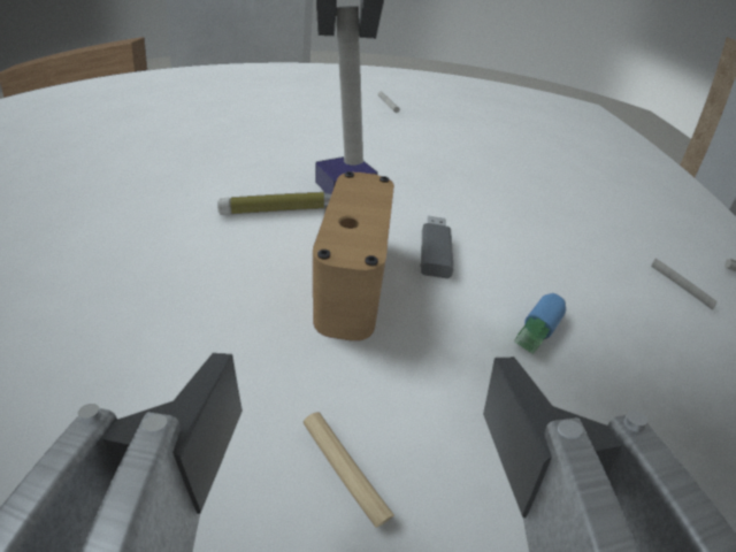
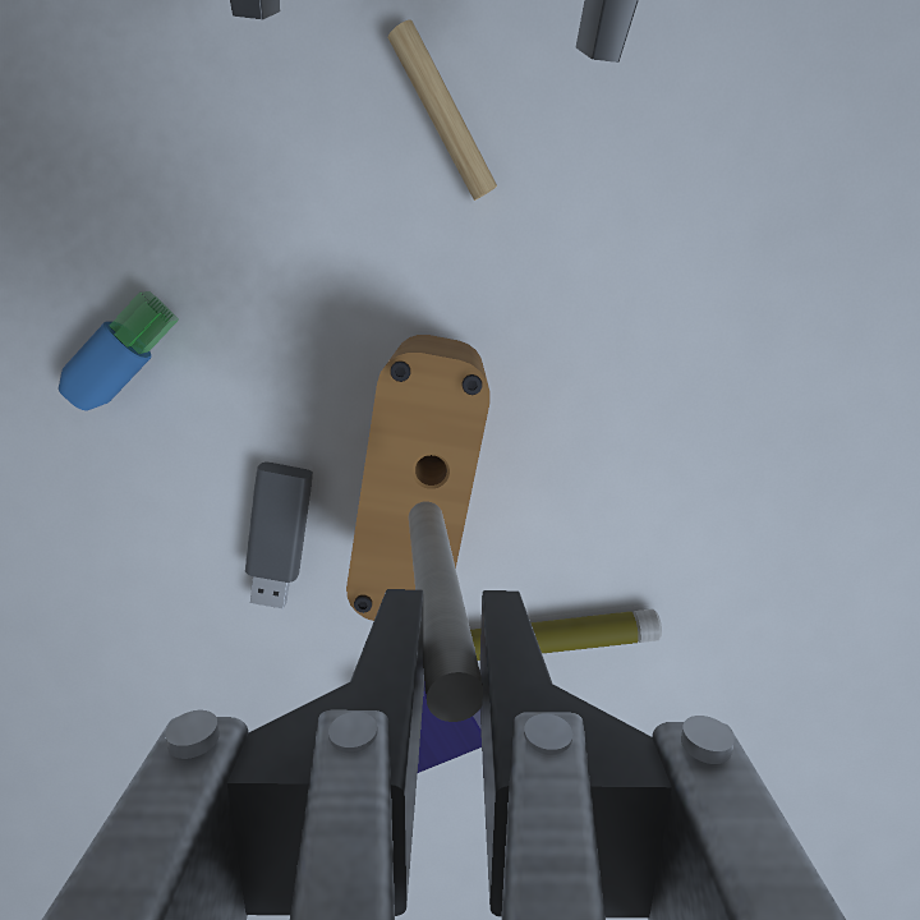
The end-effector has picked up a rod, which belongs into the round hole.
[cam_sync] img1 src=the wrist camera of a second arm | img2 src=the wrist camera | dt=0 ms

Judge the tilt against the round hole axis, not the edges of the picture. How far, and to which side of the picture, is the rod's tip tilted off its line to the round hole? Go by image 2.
6.5° to the left

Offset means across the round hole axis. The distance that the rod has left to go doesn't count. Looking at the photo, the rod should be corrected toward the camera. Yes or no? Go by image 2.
Yes

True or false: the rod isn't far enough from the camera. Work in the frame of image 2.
False
